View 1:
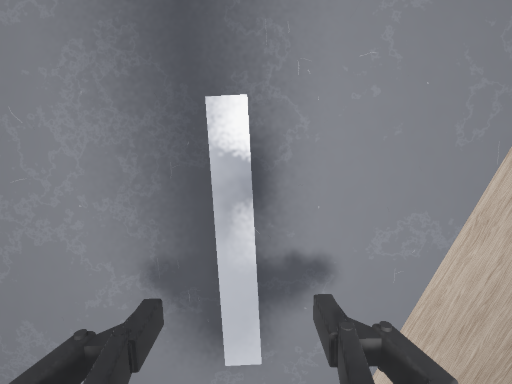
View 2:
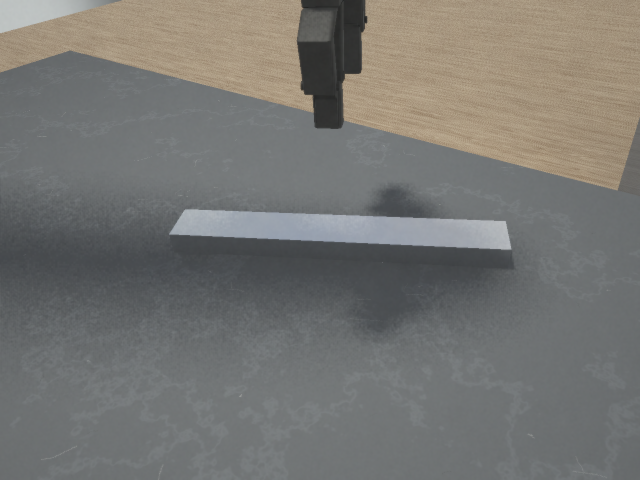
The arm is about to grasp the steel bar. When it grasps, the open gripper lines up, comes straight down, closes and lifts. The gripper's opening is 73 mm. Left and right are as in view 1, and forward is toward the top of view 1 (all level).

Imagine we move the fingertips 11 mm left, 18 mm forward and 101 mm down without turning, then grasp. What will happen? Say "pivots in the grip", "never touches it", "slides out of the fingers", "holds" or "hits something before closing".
holds
